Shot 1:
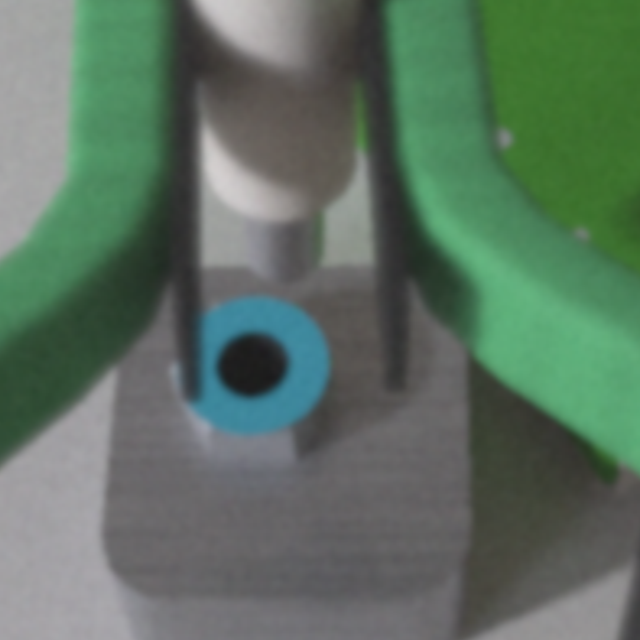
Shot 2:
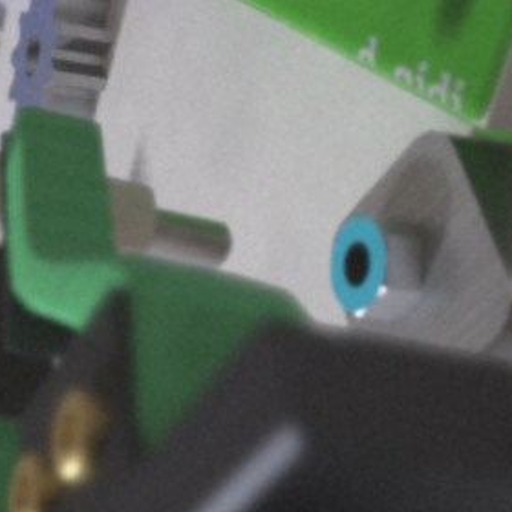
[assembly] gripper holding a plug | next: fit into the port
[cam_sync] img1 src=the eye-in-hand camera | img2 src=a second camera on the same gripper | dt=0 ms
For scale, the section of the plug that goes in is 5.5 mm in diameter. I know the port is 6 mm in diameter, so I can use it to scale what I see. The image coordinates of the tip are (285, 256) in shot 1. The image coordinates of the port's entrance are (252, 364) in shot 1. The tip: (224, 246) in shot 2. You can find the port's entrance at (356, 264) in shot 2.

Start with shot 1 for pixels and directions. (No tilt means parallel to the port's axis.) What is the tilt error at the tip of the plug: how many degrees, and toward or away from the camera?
4° toward the camera
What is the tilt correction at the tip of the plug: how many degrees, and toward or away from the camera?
4° away from the camera
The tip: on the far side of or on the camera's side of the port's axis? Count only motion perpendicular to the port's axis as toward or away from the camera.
camera's side
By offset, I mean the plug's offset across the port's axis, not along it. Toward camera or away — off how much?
3.3 mm toward the camera.
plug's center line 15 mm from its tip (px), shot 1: (281, 120)
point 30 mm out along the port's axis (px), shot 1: (218, 152)
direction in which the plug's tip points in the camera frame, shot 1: [-0.01, 0.69, 0.72]
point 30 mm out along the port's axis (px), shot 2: (135, 238)
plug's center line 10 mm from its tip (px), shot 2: (145, 229)
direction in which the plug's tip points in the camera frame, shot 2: [0.93, 0.22, 0.31]
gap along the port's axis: 21.0 mm
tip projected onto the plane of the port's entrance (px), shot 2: (380, 264)
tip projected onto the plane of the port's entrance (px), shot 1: (302, 395)
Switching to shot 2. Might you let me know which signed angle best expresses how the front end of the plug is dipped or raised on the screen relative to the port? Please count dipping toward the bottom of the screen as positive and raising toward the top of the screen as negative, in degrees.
+5°
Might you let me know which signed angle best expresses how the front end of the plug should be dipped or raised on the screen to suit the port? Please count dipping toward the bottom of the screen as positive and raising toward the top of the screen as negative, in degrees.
-5°
